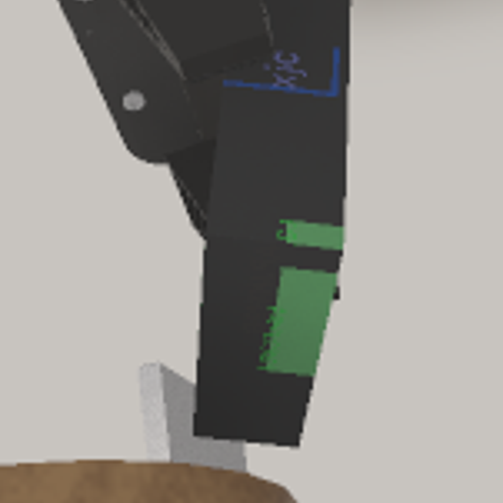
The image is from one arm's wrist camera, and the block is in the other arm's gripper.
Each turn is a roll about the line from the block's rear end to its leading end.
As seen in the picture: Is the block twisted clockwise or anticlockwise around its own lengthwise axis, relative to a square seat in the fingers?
Clockwise
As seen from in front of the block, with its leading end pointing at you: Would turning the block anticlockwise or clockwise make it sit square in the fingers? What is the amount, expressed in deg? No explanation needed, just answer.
Anticlockwise, 17 degrees
